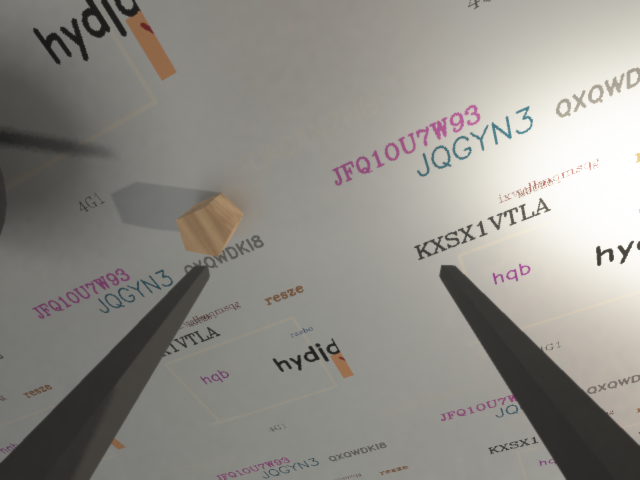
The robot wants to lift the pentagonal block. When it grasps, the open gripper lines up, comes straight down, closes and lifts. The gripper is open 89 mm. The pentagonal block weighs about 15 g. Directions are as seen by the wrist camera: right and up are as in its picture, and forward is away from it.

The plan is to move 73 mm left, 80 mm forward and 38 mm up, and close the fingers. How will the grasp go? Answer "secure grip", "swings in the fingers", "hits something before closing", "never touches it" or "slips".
slips

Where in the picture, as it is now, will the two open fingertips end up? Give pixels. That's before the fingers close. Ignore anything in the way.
[144, 200] and [279, 200]

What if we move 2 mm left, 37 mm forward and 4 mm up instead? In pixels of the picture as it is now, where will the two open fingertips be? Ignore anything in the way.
[231, 254] and [406, 254]

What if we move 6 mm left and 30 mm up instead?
[193, 193] and [424, 192]

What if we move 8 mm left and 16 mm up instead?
[187, 228] and [418, 227]

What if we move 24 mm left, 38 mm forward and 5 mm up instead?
[190, 252] and [363, 252]
